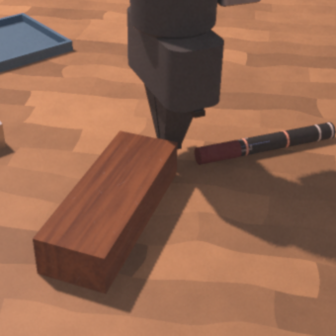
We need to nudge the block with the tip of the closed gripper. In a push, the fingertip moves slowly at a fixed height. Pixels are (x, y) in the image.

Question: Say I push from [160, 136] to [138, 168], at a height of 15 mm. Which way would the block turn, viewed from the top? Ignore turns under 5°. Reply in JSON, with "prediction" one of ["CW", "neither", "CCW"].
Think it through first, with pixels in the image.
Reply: In the image, it goes mostly down.
The center of mass is at [113, 202].
The push's line passes through the center of mass.
Pushing down, through the center of mass, slides it with almost no turn.
Answer: {"prediction": "neither"}
